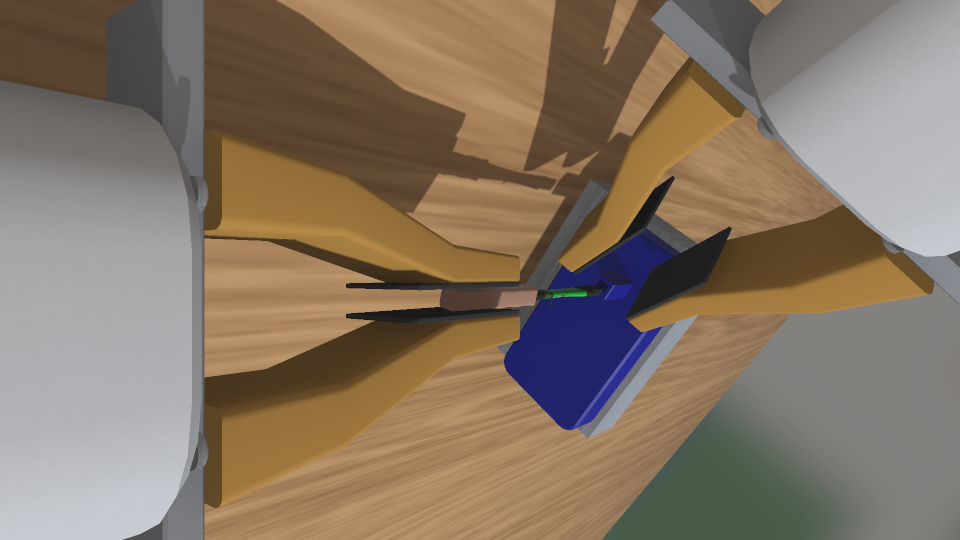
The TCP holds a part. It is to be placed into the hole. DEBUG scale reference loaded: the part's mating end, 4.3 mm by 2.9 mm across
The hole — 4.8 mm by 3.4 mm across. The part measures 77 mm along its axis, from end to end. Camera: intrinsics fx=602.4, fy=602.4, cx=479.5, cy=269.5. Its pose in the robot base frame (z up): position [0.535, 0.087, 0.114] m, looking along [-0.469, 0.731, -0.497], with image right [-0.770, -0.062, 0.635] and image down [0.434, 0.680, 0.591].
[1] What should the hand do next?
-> Turn the part 23° clockwise, as seen from its tail end. Move the part 2 mm up in the image and 1 mm towards the camera. Then guide it straight in.
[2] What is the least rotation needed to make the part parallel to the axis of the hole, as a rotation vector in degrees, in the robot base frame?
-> [0, 0, 0]
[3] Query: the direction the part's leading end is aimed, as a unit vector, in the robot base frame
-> [-0.84, 0.54, 0.00]
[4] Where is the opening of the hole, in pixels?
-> (601, 285)
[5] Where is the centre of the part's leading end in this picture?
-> (596, 290)
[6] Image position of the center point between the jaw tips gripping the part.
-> (482, 296)
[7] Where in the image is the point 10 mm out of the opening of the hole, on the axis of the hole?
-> (587, 286)
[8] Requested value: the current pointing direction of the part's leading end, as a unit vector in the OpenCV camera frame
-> [0.62, 0.00, 0.79]
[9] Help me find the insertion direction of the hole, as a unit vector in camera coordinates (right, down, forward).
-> [0.62, 0.00, 0.79]
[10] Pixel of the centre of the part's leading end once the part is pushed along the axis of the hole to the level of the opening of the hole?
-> (600, 290)
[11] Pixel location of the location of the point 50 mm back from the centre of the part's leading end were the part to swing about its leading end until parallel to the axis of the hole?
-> (512, 295)
